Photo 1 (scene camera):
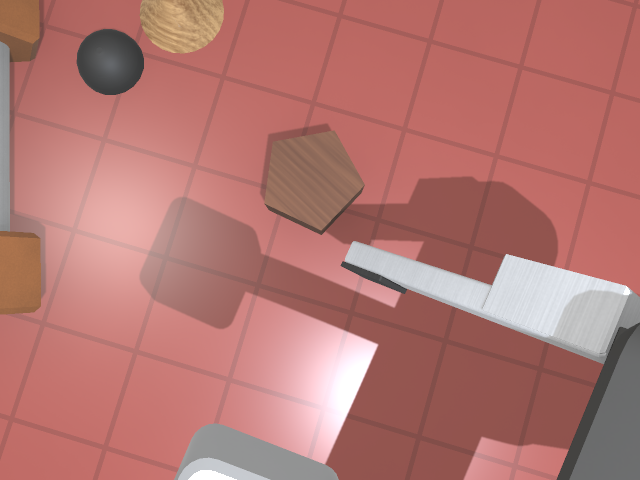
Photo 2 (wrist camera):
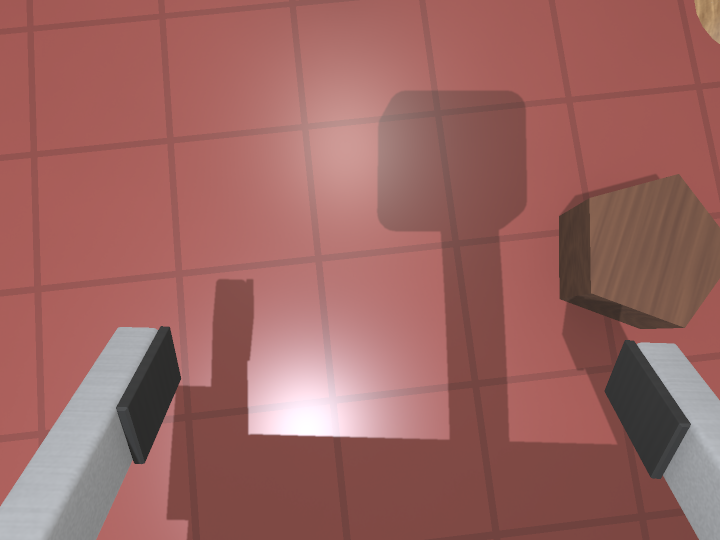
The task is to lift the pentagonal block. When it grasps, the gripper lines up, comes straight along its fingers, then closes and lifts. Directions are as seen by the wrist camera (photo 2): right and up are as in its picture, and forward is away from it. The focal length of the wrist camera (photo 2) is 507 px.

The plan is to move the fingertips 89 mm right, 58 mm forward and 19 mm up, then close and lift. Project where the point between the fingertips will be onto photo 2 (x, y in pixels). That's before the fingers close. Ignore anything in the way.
[632, 276]

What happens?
It's held firmly, and lifts cleanly.
